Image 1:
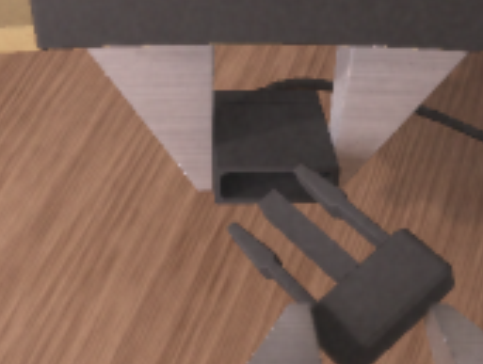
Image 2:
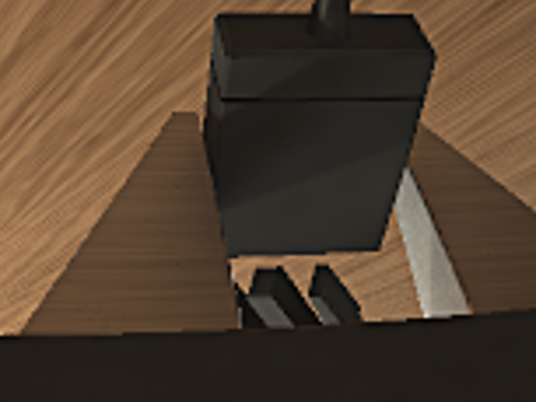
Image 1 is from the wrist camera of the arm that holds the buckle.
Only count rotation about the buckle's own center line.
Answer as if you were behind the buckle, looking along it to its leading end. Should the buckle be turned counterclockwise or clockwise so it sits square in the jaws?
Clockwise
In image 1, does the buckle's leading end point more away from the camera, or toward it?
Away
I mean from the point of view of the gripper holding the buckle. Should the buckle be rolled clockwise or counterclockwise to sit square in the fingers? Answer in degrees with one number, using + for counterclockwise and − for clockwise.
-27
